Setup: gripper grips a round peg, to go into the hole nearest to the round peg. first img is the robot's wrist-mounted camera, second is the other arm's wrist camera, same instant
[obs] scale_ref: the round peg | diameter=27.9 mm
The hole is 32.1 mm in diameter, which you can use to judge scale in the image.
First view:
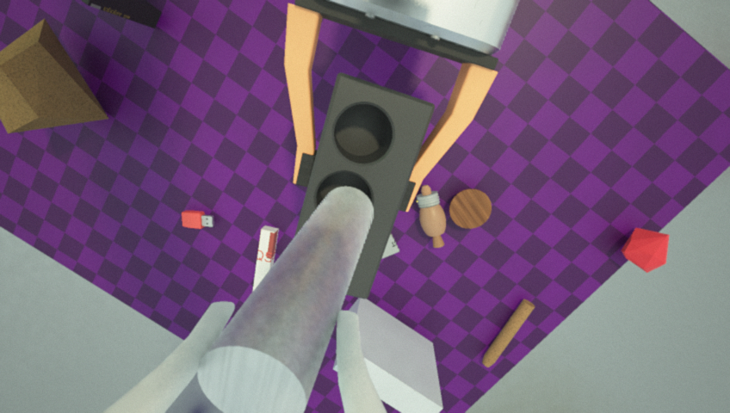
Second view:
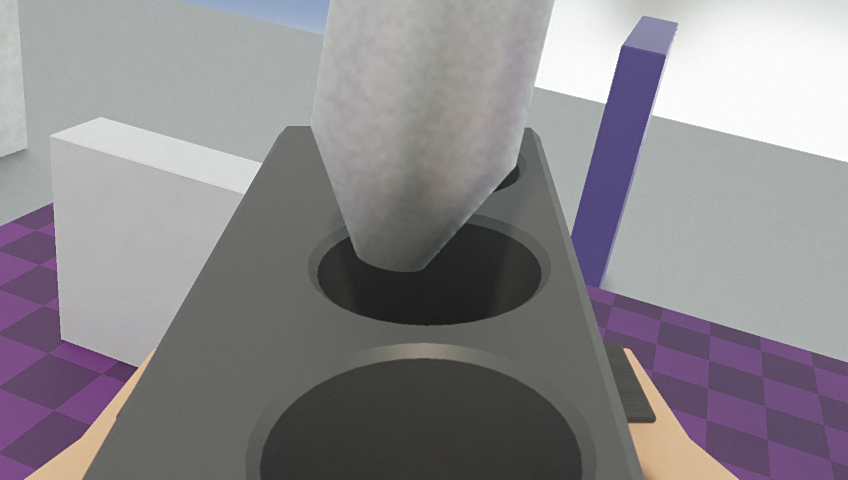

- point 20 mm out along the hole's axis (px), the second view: (429, 126)
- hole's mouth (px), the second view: (429, 259)
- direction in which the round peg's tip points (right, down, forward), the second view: [-0.20, 0.94, 0.29]
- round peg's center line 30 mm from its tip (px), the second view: (433, 42)
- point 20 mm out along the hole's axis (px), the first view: (344, 211)
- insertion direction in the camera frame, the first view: [-0.07, -0.31, 0.95]
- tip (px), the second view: (391, 258)
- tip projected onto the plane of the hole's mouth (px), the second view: (391, 267)
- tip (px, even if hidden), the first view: (354, 199)

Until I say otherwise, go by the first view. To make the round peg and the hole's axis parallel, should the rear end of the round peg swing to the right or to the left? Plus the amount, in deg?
right, 13.8°

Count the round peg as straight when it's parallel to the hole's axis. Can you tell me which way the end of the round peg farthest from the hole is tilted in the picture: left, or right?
Left
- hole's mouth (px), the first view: (344, 200)

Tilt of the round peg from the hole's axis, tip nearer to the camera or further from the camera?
nearer

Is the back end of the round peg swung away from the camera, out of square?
Yes
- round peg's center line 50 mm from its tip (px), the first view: (330, 242)
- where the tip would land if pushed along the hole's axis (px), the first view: (354, 198)

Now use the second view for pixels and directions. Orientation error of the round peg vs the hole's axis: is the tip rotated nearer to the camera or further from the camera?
nearer
